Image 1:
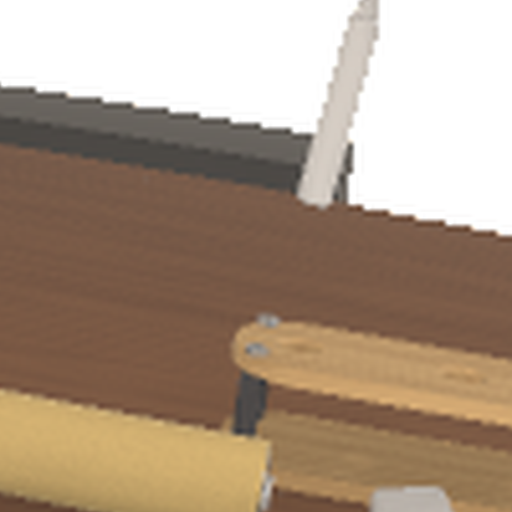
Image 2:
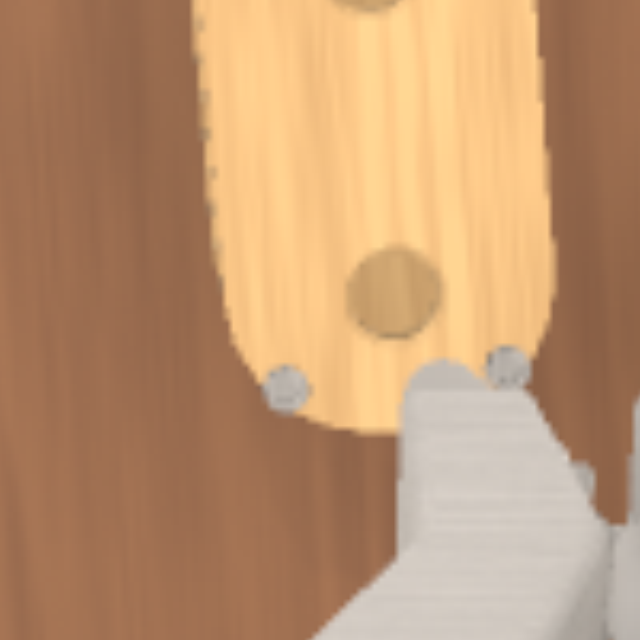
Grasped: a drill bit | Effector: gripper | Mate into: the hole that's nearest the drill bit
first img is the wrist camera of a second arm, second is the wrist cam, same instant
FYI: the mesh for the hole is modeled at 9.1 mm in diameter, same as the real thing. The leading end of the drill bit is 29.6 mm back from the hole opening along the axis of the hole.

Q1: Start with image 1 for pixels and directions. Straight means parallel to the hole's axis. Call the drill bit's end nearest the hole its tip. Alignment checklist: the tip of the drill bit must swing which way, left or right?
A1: right
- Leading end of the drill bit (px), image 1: [313, 202]
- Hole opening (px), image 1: [301, 345]
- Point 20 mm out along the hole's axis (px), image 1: [318, 251]
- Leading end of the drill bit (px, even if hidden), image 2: [442, 398]
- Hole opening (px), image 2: [396, 297]
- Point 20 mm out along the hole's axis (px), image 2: [425, 343]
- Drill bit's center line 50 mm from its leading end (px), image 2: [561, 515]
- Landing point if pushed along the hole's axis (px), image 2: [396, 323]
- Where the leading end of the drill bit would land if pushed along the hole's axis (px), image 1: [289, 343]
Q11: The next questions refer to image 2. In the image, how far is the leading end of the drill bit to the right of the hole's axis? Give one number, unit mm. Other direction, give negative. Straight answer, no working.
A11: 0.1
